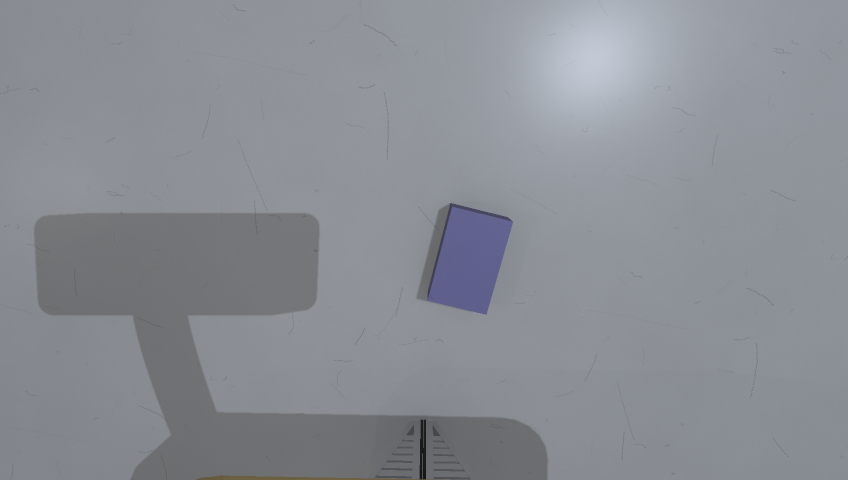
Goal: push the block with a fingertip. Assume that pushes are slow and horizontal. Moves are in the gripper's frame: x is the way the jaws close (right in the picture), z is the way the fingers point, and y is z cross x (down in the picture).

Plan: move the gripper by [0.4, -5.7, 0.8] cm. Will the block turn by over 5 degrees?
Yes.

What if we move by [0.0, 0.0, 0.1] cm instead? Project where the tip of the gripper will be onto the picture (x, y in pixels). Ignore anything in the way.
[423, 425]

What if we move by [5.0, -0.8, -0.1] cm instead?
[564, 413]

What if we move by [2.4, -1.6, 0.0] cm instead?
[491, 391]
